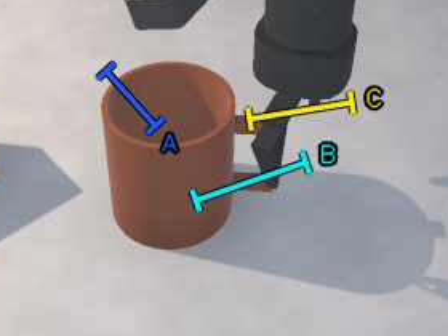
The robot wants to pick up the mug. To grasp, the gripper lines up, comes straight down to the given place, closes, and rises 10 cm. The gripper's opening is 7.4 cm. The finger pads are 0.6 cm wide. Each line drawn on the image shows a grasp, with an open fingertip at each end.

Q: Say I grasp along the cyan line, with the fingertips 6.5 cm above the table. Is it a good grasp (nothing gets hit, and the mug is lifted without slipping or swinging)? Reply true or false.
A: false
